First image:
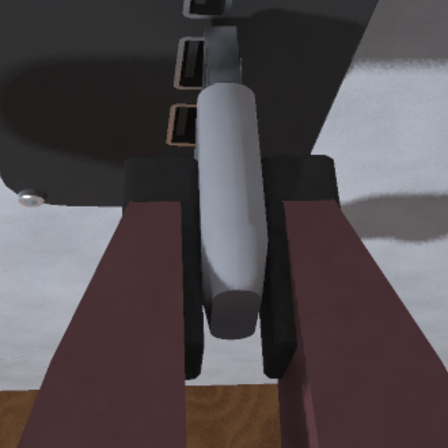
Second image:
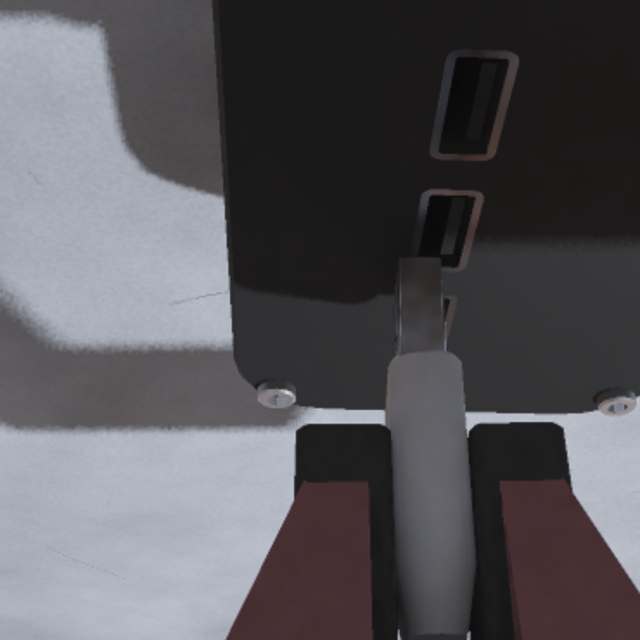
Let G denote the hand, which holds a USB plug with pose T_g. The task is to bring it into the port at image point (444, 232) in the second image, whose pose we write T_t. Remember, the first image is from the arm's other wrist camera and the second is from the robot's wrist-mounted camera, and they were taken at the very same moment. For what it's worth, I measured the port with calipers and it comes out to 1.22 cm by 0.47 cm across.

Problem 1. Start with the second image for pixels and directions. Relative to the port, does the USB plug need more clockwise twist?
Yes.
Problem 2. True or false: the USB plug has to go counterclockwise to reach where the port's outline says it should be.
False.
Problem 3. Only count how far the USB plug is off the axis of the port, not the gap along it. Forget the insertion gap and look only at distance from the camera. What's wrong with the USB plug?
Too far from the camera.
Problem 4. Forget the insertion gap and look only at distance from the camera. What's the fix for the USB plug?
Move it toward the camera.
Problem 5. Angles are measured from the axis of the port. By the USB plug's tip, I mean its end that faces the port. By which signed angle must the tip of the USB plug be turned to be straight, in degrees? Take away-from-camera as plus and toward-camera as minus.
+5.9°
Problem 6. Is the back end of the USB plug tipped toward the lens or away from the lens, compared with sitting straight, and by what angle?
Away from the lens, 5.9°
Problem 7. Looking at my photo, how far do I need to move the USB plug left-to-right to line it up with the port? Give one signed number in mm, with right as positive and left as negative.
+3.4 mm
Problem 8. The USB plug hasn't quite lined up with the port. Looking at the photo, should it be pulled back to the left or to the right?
It should be pulled back to the right.
